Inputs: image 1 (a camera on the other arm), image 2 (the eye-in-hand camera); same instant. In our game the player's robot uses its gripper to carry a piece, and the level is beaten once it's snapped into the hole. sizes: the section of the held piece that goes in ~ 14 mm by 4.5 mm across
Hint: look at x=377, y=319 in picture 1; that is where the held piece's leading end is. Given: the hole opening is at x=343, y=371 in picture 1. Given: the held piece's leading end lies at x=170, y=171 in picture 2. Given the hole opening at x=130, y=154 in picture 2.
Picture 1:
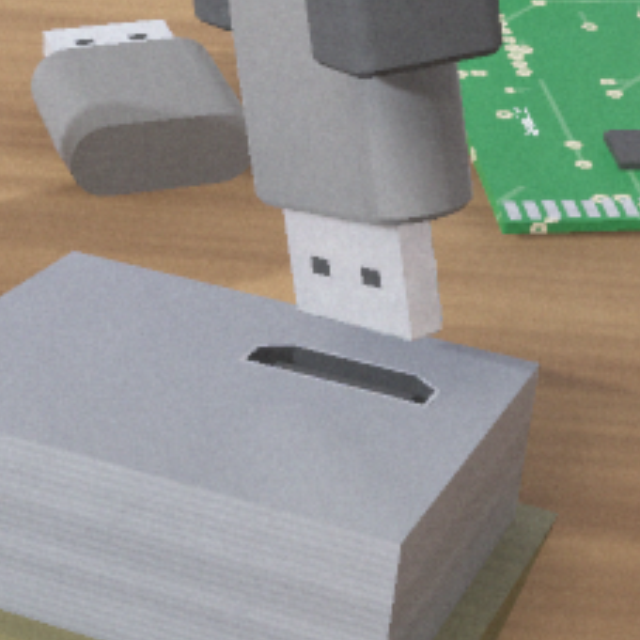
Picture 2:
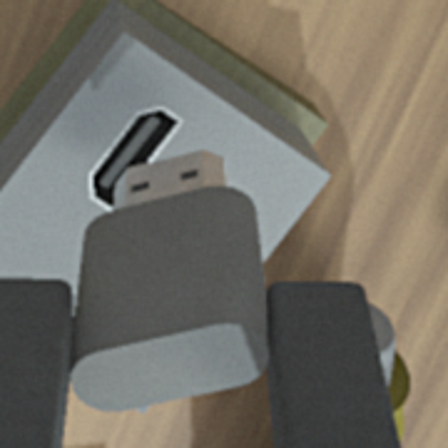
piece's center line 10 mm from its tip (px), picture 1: x=359, y=188
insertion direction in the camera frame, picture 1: [-0.09, 0.93, 0.36]
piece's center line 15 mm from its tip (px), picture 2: x=169, y=263
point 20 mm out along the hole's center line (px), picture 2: x=152, y=240
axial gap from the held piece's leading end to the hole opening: 6.1 mm
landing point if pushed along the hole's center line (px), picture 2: x=162, y=149
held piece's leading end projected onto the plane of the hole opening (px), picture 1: x=367, y=393
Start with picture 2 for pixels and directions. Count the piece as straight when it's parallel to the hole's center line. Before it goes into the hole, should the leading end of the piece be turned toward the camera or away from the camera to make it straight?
away
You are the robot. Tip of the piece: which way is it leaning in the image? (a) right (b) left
a
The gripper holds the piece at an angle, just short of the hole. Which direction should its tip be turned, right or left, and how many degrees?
Left, 12.0 degrees
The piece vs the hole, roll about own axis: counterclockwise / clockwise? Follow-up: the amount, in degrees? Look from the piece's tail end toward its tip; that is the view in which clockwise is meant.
33.5 degrees clockwise
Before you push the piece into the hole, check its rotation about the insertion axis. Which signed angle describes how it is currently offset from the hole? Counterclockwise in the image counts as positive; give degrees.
-33.5°
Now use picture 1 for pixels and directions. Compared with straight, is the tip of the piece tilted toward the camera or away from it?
The tip is tilted 4.4° toward the camera.
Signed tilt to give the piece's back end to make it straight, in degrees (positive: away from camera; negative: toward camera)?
-4.4°
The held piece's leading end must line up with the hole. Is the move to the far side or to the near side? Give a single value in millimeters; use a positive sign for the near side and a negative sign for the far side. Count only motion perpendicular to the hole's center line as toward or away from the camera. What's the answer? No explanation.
-3.8
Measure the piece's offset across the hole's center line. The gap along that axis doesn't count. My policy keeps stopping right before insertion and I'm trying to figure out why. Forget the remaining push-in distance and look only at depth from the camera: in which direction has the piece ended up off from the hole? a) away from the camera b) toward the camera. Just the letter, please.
b
